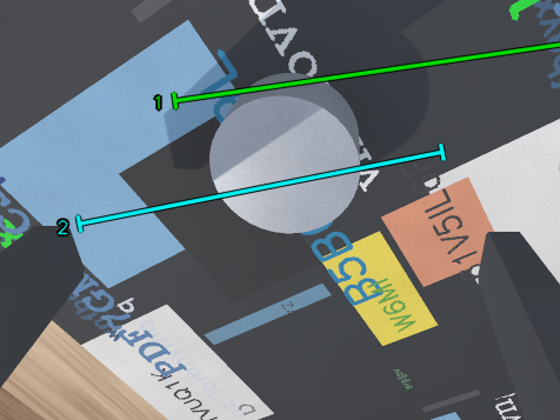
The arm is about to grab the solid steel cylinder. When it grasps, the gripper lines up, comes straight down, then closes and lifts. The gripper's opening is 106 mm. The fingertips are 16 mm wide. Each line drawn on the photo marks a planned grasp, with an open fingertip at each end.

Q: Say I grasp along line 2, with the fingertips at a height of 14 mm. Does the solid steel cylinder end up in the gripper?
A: Yes.
